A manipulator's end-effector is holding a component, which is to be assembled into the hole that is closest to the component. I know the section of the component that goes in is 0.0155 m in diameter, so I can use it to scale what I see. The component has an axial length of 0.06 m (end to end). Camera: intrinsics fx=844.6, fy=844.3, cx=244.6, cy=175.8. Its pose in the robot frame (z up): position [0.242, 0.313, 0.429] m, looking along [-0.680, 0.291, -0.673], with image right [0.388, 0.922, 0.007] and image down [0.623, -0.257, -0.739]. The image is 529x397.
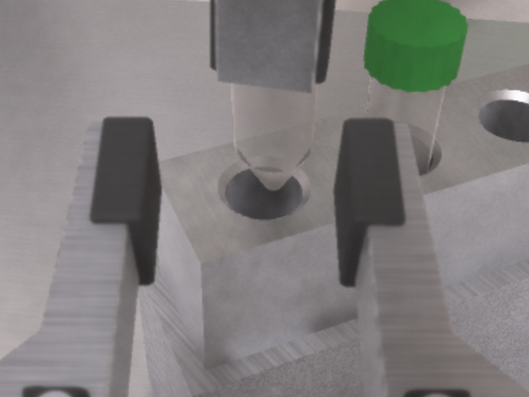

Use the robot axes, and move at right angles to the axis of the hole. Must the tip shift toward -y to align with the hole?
yes

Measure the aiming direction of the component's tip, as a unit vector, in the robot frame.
[-0.16, 0.10, -0.98]

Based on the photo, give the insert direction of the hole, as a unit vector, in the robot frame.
[0.00, 0.00, -1.00]

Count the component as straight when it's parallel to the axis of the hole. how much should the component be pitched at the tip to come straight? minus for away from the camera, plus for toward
+11°

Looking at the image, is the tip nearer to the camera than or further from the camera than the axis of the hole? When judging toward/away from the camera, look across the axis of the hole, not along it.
nearer

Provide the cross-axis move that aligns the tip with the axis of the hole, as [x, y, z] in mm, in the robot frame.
[-2.0, -1.2, 0.0]

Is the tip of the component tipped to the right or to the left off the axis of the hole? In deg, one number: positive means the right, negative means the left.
1

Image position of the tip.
(273, 182)

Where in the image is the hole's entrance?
(264, 186)

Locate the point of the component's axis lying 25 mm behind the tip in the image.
(274, 103)

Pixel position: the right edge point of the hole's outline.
(303, 188)

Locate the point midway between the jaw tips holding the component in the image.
(282, 20)

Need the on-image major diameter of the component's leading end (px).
19 px

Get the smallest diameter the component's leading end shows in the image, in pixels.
15 px

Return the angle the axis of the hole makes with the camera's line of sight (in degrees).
47 degrees

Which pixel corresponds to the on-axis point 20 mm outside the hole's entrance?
(266, 112)

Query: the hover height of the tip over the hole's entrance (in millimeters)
2.4 mm

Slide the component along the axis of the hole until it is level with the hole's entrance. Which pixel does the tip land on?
(273, 191)
